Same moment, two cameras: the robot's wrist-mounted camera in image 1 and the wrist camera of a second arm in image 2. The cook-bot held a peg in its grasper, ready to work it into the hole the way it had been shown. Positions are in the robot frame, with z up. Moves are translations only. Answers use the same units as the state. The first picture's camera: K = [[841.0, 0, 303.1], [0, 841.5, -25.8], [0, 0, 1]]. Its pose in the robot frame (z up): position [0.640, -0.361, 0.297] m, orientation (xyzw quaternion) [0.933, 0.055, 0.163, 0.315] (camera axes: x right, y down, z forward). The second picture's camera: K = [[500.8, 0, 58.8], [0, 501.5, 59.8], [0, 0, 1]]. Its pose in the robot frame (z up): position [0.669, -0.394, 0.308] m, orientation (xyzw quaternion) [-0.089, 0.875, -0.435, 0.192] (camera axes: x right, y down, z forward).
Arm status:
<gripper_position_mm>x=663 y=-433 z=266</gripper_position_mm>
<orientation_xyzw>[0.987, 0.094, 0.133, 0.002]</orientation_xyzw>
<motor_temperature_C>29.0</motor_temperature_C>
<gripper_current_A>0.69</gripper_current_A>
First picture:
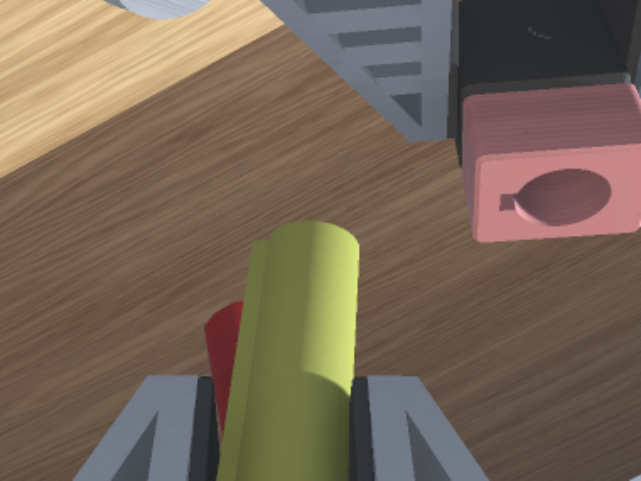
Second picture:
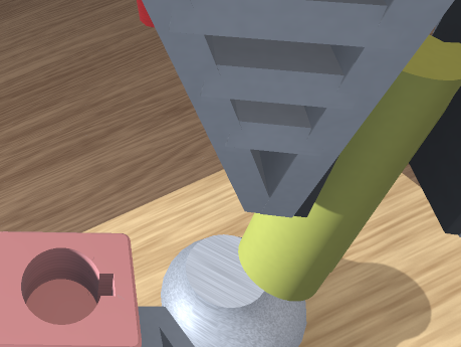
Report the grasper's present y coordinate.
-433 mm
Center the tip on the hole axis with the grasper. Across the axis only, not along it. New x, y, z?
x=686 y=-424 z=272
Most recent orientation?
[0.987, 0.094, 0.133, 0.002]
